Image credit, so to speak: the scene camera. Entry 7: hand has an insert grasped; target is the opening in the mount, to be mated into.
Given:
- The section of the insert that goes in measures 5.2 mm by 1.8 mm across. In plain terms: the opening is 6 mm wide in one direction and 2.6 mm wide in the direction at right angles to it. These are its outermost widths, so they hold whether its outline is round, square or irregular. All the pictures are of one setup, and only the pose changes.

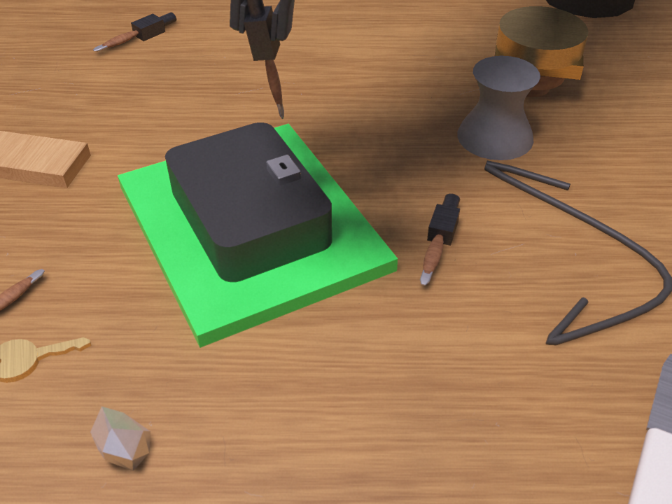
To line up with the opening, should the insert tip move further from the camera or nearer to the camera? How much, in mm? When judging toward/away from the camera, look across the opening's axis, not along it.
3 mm nearer

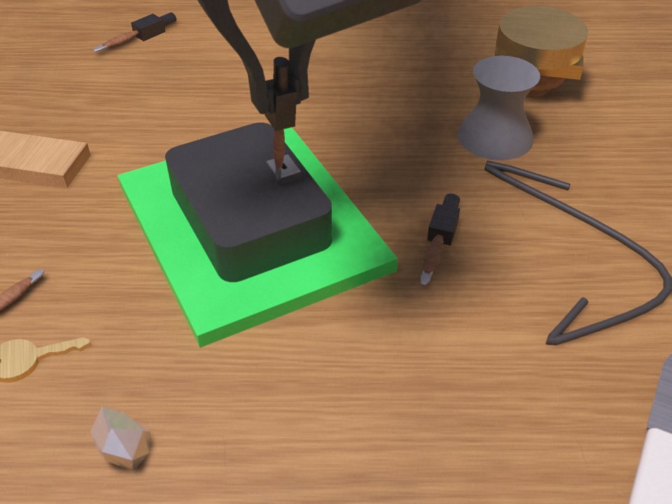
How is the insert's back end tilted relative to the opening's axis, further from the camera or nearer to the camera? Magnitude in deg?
2° nearer
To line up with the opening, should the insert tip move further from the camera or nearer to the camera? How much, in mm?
11 mm further
